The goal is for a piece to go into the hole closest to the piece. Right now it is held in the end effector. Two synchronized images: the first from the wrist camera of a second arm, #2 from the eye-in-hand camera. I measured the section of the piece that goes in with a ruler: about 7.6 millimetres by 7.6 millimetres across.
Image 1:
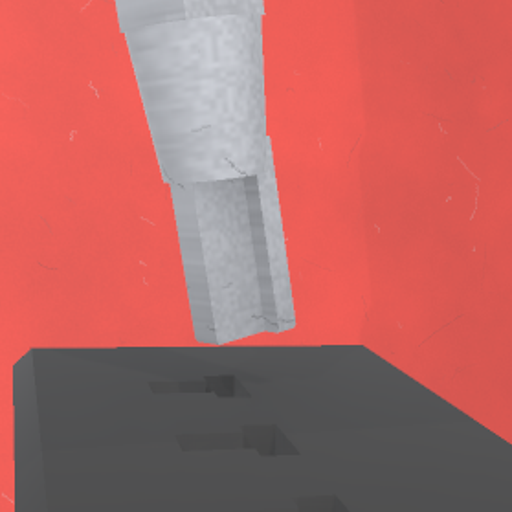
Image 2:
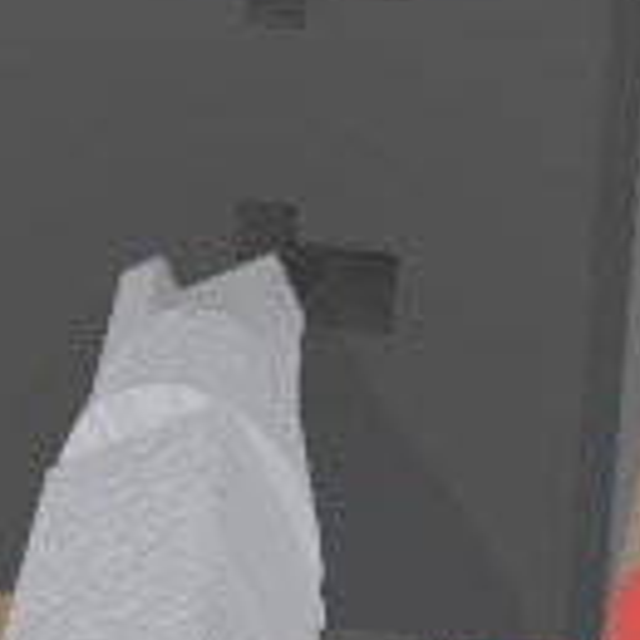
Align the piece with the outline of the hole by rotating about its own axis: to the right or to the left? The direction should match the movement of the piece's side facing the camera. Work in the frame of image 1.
Left
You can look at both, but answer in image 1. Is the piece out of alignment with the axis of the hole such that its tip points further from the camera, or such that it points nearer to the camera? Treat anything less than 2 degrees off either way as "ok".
ok
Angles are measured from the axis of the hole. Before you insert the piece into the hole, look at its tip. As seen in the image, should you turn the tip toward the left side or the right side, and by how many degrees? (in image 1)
The left side, 10 degrees
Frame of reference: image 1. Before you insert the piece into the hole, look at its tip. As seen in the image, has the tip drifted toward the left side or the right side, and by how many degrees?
The right side, 10 degrees
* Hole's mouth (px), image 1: (197, 386)
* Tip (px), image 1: (239, 333)
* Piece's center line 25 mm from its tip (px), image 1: (196, 55)
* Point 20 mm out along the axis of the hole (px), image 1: (201, 168)
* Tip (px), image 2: (221, 307)
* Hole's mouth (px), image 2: (314, 285)
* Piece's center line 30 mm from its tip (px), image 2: (184, 562)
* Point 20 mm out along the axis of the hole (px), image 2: (229, 424)
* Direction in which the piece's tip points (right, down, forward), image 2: [0.01, -0.21, 0.98]
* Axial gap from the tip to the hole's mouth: 5.0 mm
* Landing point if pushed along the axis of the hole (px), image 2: (242, 276)
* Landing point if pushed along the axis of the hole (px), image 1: (238, 385)
